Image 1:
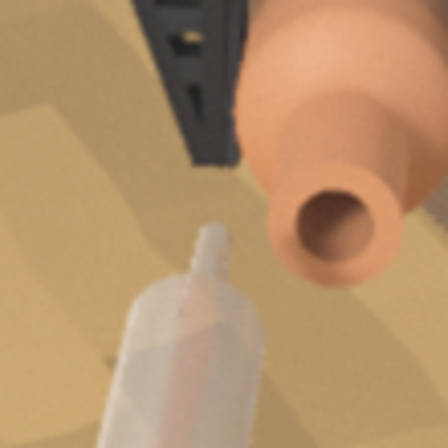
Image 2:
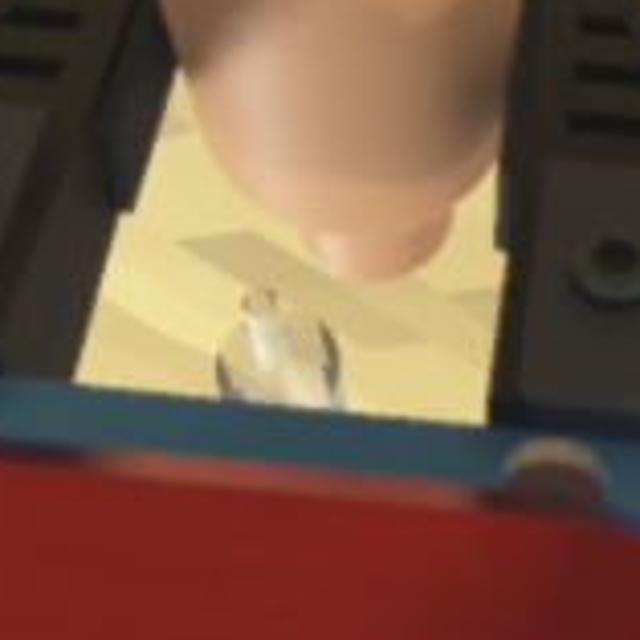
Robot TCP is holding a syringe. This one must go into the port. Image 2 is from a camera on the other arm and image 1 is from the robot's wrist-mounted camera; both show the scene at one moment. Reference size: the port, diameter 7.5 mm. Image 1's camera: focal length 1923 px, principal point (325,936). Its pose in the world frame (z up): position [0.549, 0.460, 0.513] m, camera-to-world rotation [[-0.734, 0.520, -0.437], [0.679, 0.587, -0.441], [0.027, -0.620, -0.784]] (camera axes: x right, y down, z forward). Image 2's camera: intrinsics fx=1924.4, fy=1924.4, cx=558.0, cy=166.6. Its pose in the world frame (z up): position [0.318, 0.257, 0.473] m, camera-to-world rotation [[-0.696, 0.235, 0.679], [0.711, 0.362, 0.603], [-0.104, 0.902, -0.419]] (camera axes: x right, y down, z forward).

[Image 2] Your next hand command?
Move the syringe 10.9 mm right. Then push it straight in.
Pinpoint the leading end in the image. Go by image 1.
(215,237)
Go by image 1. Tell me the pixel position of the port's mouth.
(334,226)
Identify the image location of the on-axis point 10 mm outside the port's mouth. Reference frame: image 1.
(327,284)
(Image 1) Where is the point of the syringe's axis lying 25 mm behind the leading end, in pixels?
(182,402)
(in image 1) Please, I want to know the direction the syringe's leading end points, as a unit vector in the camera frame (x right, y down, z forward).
[0.07, -0.76, 0.64]
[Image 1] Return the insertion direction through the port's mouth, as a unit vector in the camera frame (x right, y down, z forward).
[0.07, -0.76, 0.64]
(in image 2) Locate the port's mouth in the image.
(375,208)
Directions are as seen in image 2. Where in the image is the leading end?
(258,302)
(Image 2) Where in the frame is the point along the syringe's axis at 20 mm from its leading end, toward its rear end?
(283,383)
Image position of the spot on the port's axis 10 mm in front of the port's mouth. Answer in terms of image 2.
(381,258)
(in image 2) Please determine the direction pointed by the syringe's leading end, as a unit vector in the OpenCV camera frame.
[0.02, -0.45, -0.90]
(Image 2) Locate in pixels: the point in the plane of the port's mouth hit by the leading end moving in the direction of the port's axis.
(242,248)
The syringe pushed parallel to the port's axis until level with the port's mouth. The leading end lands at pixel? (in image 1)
(229,173)
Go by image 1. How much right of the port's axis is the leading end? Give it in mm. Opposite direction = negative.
-10.5
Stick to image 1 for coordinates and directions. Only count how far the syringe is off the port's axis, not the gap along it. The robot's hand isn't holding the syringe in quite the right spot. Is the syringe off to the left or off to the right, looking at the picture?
It's off to the left.
